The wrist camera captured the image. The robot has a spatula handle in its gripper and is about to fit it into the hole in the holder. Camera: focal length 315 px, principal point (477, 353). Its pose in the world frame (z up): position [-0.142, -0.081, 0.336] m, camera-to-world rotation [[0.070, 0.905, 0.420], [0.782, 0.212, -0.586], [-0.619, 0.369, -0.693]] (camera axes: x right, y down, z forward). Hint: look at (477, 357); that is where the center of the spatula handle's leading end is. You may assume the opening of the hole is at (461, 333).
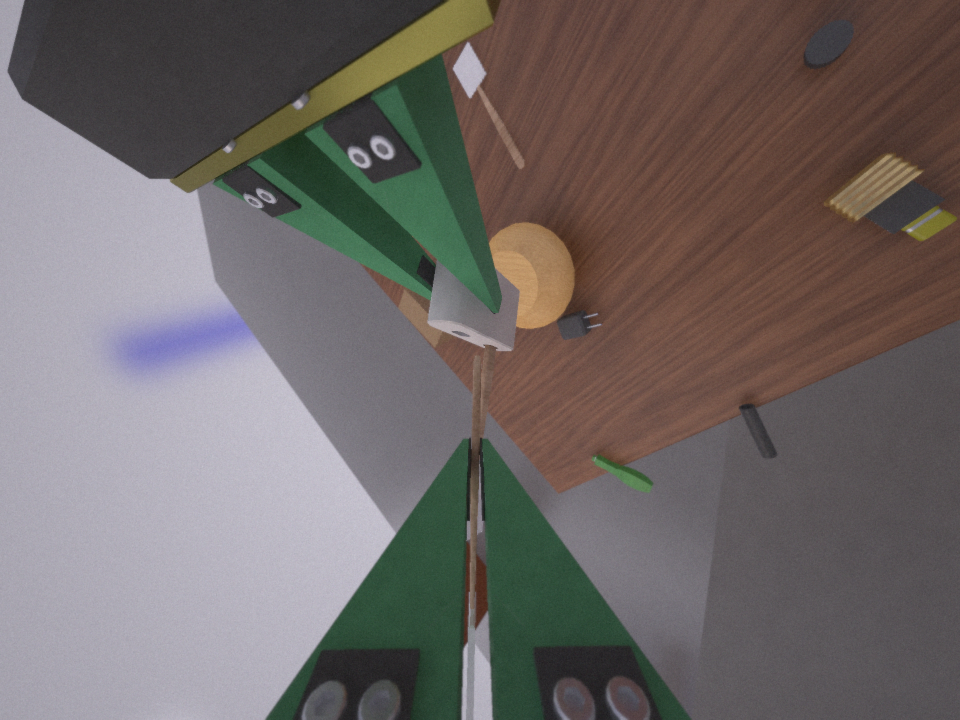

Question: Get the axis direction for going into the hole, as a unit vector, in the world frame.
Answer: [-0.82, -0.19, -0.53]

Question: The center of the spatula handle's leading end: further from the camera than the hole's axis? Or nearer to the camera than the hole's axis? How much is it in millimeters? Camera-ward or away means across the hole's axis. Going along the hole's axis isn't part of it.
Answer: Unclear from this view: probably between 13.0 mm nearer and 1.0 mm nearer. A closer look or another angle would help.

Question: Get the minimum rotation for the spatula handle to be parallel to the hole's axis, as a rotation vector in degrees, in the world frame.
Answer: [5, 4, -9]

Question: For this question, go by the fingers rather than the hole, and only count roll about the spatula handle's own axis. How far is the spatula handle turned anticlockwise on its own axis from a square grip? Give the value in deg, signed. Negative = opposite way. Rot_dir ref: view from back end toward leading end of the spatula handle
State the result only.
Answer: 0.1

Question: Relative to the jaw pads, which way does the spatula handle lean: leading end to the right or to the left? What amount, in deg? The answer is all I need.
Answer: 1.6° right

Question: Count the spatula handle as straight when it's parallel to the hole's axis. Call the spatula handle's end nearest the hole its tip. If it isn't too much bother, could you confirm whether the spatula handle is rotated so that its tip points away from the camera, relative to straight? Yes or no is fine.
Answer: Yes

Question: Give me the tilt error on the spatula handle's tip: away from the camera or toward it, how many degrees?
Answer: Away from the camera, 9.3°

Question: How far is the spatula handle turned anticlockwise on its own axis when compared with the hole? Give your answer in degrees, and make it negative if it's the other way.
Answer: -29.5

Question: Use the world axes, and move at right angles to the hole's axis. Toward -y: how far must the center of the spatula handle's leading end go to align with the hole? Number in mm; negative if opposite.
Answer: 9.8
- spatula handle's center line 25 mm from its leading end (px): (476, 407)
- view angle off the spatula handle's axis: 73.8°
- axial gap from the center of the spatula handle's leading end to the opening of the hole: 11.2 mm
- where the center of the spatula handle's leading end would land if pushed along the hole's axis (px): (480, 335)
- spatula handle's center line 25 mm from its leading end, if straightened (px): (471, 407)
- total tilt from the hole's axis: 10.8°
